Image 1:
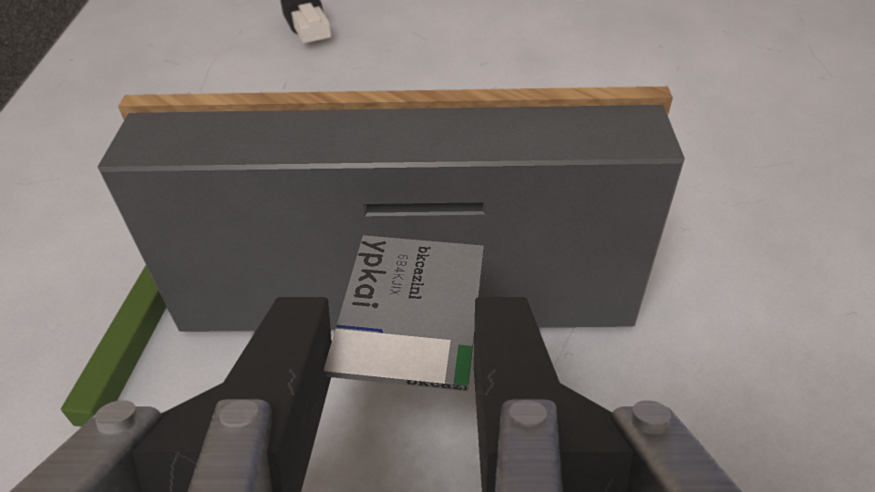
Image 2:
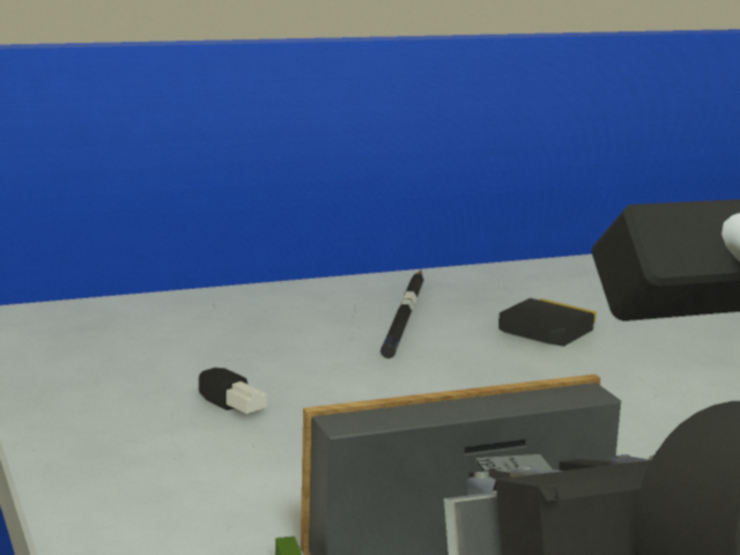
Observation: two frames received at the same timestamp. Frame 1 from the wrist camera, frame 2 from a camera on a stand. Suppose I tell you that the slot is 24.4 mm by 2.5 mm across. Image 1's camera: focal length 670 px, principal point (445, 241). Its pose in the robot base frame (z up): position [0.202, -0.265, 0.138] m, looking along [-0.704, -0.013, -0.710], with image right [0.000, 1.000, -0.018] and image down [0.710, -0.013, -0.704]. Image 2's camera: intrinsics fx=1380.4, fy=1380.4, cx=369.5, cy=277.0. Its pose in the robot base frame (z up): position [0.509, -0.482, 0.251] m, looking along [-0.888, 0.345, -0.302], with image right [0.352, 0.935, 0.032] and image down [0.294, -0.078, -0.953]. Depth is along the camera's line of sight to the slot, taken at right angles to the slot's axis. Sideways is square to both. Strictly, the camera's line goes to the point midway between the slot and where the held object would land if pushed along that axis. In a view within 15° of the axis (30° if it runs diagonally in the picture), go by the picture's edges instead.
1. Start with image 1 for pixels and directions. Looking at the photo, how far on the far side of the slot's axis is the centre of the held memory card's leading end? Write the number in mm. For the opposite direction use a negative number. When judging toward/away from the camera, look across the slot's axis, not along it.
0.1

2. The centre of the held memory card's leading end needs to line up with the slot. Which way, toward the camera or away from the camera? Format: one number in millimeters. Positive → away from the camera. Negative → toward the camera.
-0.1

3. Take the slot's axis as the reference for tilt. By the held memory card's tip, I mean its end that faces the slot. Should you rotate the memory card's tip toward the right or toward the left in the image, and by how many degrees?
Toward the left, 7°

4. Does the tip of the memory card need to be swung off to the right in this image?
No.

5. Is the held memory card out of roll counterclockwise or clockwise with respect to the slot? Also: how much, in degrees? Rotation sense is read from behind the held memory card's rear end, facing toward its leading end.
1° clockwise
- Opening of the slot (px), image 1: (424, 209)
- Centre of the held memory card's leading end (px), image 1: (423, 243)
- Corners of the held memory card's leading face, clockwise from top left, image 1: (363, 234), (483, 244), (483, 252), (364, 242)
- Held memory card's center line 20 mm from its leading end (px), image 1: (407, 323)
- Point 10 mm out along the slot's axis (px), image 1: (423, 243)
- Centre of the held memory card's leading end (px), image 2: (507, 458)
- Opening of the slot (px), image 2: (496, 447)
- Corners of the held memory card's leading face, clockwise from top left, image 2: (475, 457), (539, 454), (539, 459), (475, 463)
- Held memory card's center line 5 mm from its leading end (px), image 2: (512, 464)
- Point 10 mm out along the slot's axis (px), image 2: (508, 458)
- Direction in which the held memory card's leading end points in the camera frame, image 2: [-0.24, -0.30, 0.92]
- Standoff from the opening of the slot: 9.9 mm
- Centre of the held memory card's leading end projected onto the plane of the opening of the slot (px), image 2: (495, 447)
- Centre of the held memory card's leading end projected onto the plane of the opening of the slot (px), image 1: (424, 209)
